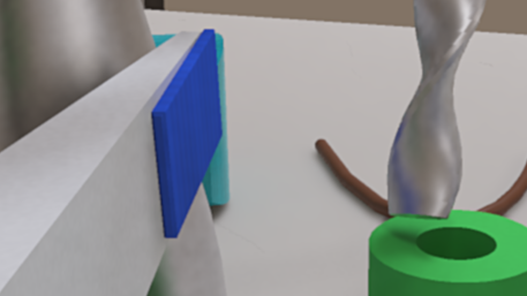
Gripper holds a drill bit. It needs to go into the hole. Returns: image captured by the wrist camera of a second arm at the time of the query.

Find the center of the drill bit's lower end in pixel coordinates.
(418, 216)

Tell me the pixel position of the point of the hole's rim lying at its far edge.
(456, 226)

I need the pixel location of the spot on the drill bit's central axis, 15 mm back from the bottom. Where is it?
(433, 112)

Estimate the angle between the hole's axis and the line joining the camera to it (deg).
66

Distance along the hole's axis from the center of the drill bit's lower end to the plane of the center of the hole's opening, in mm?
3.3 mm

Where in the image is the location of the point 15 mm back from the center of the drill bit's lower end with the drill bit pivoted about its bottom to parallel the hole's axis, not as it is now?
(421, 113)

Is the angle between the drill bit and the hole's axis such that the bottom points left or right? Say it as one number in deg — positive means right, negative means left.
-6

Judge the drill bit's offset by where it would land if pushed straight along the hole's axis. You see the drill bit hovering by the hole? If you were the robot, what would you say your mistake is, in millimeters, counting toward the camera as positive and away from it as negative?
-1.0 mm

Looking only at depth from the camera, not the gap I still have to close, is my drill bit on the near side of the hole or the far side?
It's on the far side.

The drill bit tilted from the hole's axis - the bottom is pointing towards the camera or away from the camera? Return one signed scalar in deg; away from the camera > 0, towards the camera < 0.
-29

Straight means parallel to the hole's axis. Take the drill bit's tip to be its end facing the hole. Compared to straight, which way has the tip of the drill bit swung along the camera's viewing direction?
Toward the camera
